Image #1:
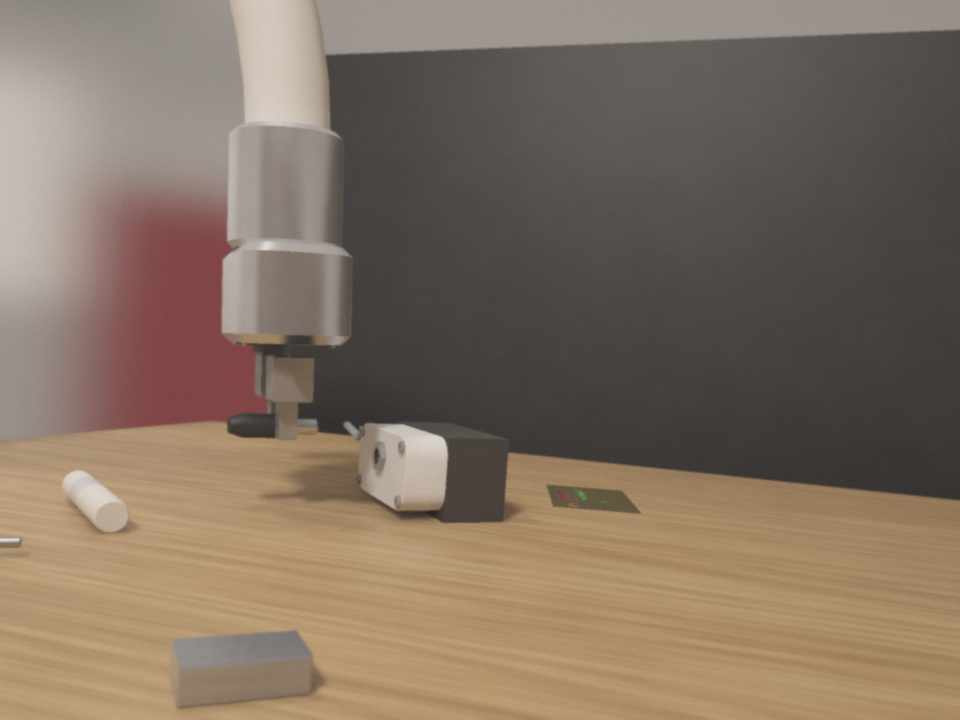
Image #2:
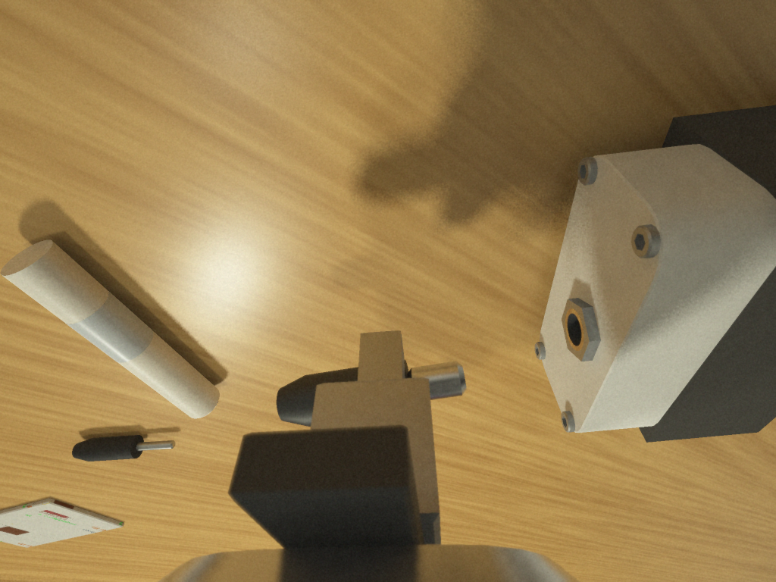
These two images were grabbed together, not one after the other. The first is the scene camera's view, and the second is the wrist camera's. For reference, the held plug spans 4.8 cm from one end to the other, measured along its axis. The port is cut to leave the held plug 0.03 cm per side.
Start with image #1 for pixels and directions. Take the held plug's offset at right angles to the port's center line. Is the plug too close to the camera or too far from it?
Too far

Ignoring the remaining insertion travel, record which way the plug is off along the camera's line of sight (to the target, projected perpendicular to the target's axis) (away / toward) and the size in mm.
Away, 2.6 mm

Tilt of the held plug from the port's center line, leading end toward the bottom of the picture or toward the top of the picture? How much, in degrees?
0°

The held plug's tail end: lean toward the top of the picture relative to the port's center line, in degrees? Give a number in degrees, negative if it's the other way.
0

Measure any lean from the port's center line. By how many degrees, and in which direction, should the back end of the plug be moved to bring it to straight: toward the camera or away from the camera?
5°, away from the camera

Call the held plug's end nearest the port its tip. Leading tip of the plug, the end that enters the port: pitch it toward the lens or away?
Toward the lens
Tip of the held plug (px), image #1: (316, 427)
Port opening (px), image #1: (376, 456)
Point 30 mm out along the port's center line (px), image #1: (323, 455)
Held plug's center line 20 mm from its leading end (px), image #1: (281, 426)
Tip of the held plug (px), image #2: (464, 377)
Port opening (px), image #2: (574, 329)
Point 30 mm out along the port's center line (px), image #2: (467, 340)
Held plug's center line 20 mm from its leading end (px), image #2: (386, 388)
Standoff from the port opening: 33.8 mm
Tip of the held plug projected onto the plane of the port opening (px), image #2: (600, 363)
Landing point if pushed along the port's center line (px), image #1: (375, 429)

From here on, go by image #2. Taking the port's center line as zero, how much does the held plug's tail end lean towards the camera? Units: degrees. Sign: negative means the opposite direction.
-4
